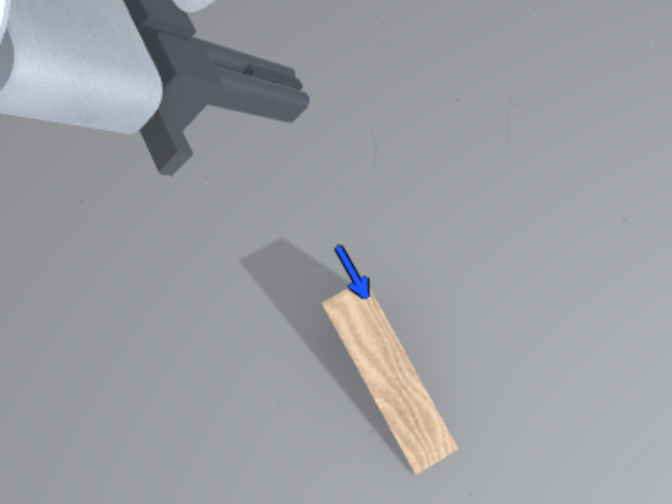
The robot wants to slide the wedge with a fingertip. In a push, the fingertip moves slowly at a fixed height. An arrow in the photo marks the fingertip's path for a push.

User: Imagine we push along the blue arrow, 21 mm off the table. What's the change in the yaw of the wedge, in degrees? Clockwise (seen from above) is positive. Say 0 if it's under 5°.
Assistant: 0
